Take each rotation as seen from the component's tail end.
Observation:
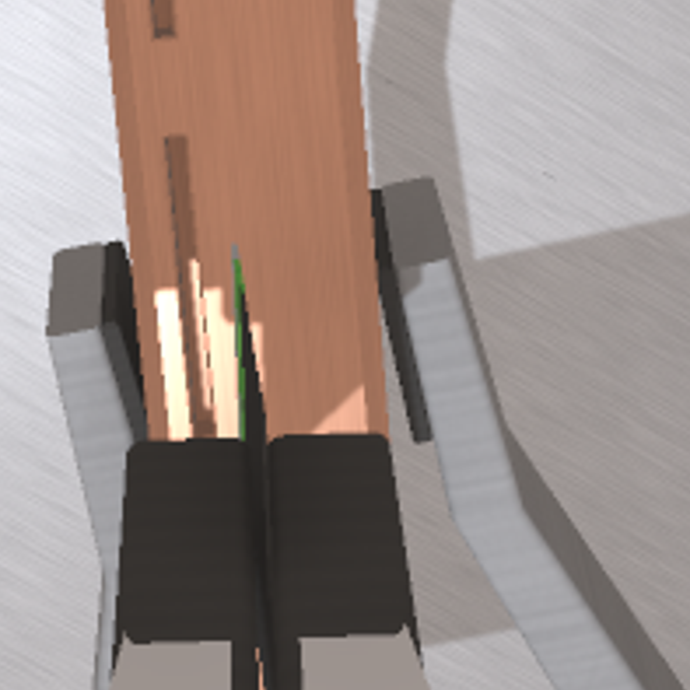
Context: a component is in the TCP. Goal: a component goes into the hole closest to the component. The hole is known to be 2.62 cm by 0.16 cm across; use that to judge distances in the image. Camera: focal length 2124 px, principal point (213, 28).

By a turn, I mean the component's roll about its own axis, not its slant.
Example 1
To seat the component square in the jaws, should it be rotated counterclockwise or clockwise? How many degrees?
0 degrees
